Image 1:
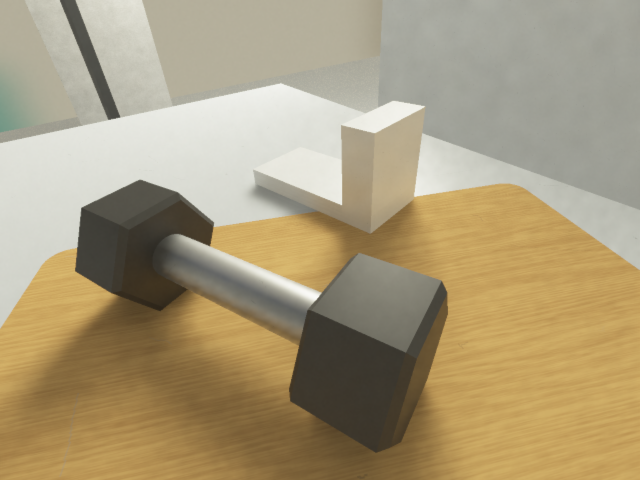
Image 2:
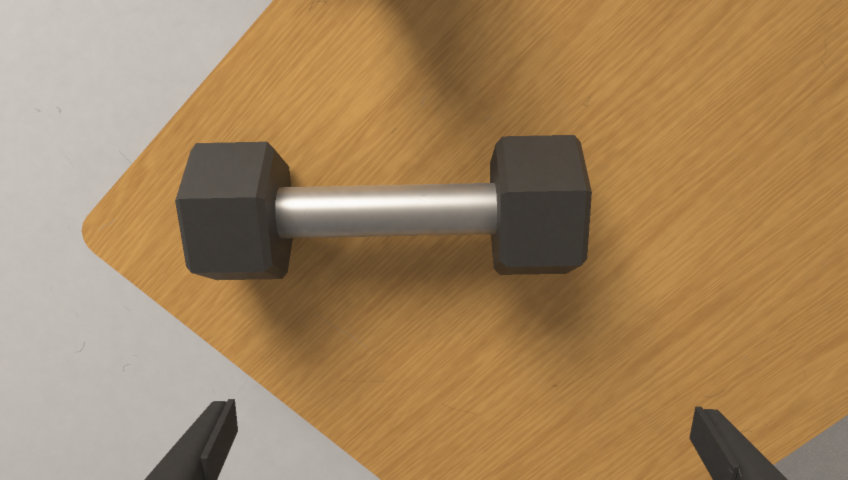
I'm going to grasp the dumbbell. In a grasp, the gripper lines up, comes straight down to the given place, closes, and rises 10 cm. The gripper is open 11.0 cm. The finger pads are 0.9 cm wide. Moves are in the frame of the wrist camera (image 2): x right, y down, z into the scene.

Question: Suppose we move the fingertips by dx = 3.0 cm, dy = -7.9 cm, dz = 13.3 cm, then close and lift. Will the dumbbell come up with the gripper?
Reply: No.

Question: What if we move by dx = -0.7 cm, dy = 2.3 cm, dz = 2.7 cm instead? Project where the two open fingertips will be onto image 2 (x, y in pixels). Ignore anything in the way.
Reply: [238, 470] and [628, 477]

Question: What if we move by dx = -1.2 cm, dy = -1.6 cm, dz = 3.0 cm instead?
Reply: [223, 331] and [606, 338]

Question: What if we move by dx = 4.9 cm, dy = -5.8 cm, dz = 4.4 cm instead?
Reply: [437, 189] and [794, 195]
